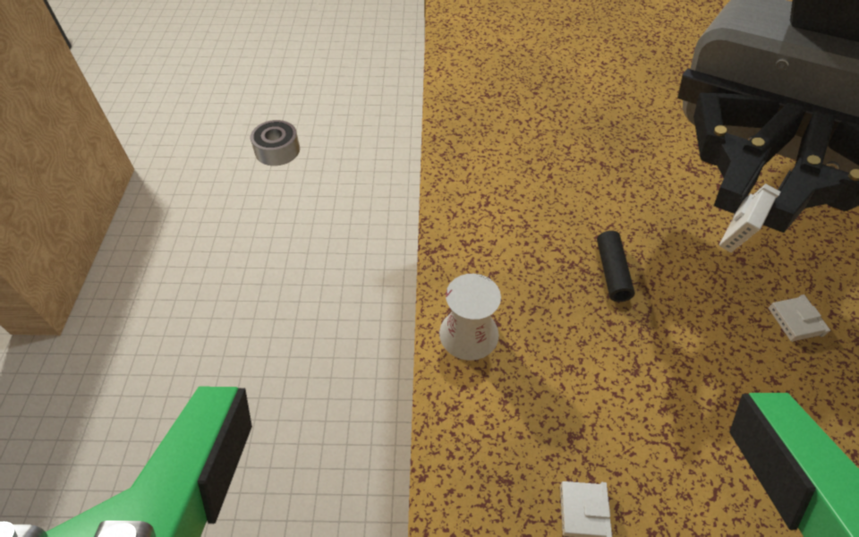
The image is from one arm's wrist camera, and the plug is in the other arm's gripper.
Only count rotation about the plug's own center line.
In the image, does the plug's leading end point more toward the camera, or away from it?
Toward
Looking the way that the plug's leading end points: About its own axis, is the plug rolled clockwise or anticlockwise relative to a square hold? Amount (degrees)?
17° anticlockwise
